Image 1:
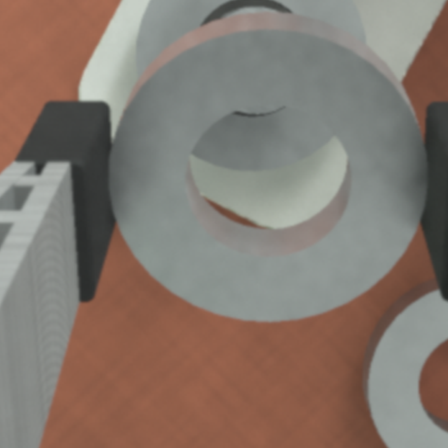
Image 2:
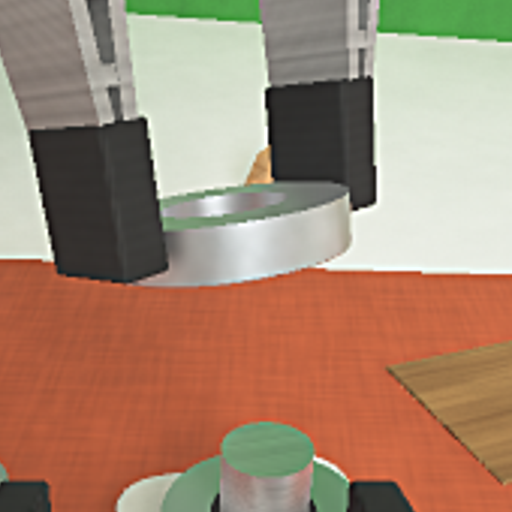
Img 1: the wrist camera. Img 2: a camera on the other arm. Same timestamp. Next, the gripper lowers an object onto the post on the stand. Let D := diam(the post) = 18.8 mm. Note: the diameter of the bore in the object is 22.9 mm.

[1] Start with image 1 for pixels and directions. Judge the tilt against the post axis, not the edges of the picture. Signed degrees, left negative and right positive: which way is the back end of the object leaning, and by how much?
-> -4°
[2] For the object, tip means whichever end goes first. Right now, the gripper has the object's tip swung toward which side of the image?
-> Right
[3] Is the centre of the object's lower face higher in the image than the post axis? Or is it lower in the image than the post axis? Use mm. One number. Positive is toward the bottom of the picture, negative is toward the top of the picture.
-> 12.4
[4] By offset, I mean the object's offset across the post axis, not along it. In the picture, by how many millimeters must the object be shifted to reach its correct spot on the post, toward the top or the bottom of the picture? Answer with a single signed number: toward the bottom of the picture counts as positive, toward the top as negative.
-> -12.4 mm
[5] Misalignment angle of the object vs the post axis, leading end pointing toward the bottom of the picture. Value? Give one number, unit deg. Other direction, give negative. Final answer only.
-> -15
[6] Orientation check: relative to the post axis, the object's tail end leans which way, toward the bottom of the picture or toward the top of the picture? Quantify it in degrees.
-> Down, 15°
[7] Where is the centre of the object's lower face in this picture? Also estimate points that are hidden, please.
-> (268, 158)
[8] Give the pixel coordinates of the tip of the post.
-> (257, 60)
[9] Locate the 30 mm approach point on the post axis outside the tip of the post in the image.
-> (267, 70)
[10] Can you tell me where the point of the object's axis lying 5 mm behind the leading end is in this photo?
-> (268, 171)
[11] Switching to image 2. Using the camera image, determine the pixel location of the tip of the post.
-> (267, 448)
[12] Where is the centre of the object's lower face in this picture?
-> (229, 256)
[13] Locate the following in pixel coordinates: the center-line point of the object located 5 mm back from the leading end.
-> (226, 227)
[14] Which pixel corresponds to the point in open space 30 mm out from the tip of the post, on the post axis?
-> (276, 313)
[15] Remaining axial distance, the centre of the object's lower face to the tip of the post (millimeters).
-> 36.5 mm
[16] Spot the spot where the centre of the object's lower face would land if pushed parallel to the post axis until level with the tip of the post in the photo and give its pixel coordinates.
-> (225, 422)
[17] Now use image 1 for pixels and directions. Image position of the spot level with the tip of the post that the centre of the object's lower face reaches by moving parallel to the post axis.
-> (255, 131)
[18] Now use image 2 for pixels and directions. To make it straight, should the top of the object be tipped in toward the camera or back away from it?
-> It should be tipped 13 degrees in toward the camera.
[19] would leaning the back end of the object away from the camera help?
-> no
